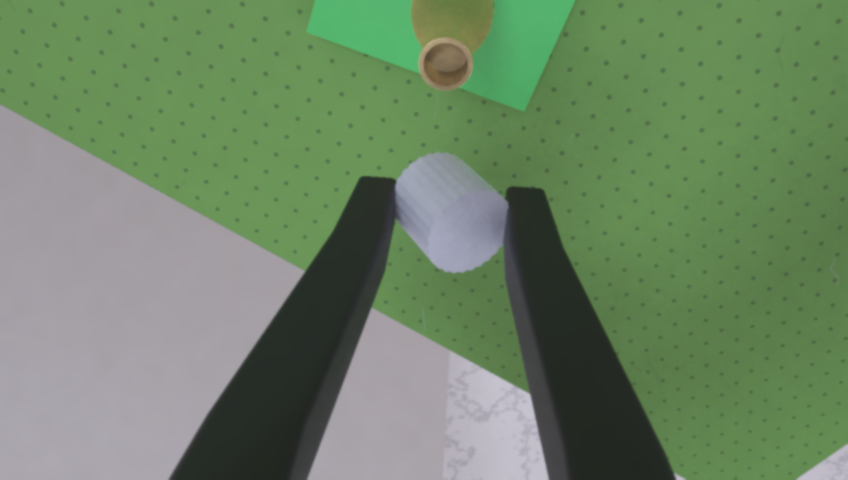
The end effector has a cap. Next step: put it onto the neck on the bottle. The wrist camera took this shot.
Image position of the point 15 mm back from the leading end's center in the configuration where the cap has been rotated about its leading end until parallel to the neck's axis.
(426, 227)
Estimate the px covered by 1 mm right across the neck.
4.6
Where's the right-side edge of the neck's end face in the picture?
(472, 68)
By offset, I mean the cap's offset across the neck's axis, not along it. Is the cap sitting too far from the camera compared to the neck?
Yes
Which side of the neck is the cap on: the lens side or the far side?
the far side
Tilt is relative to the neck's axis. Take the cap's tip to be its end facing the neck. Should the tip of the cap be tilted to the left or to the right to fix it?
The tip should be tilted to the right.
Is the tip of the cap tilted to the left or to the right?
The tip is tilted to the left.
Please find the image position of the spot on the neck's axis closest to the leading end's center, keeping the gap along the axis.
(442, 89)
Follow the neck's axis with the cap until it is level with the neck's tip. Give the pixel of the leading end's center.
(434, 162)
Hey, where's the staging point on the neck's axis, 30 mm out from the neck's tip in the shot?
(439, 117)
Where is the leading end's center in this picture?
(431, 192)
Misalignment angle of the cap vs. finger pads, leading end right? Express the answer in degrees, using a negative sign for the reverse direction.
-30.5
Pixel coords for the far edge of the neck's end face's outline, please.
(442, 90)
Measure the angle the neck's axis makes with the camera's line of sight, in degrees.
18.7°
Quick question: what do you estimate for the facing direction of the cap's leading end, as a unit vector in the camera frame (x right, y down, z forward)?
[-0.45, -0.51, 0.73]
